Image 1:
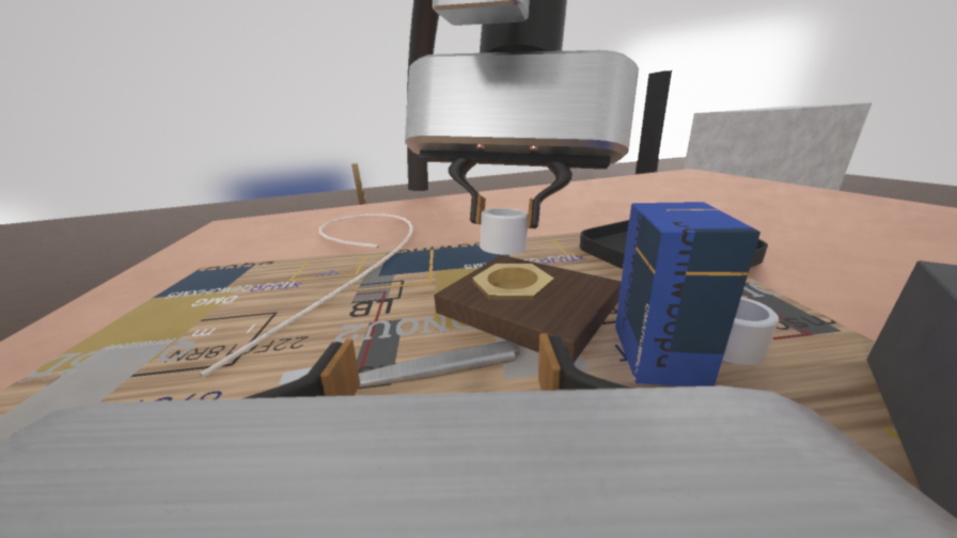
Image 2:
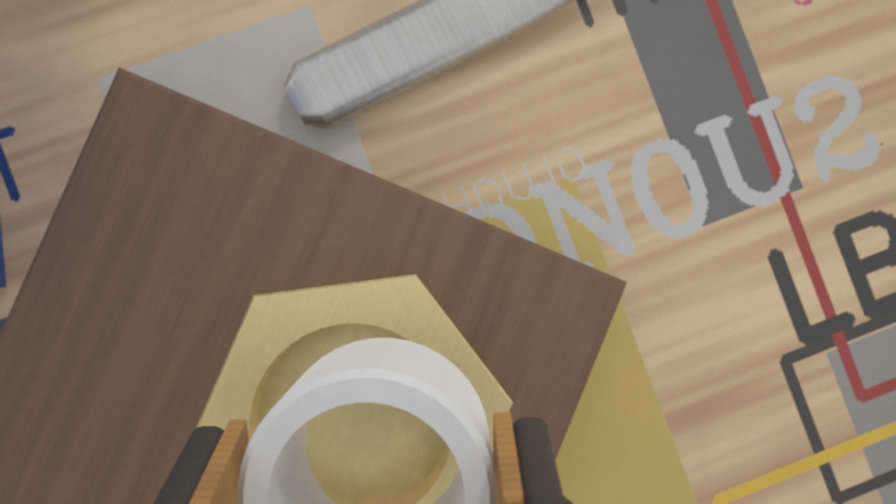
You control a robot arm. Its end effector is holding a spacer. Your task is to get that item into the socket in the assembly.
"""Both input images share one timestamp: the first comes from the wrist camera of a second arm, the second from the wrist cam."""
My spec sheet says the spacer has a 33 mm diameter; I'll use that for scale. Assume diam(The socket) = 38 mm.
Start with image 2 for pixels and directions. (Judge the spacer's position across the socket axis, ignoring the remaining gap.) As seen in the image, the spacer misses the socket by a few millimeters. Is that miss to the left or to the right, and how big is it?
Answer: To the right, 6.3 mm
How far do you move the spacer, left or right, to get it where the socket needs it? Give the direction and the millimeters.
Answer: 6.3 mm left
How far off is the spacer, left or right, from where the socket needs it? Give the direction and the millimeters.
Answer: 6.3 mm right
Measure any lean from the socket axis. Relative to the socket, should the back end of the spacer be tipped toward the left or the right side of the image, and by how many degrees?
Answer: Toward the right side, 4 degrees
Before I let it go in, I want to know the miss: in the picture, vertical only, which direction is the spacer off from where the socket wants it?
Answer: Up
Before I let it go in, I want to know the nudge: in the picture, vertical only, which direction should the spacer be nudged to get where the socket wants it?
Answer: Down
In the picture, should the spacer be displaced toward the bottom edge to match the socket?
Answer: Yes
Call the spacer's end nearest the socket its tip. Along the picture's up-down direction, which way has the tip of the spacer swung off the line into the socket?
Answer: Upward
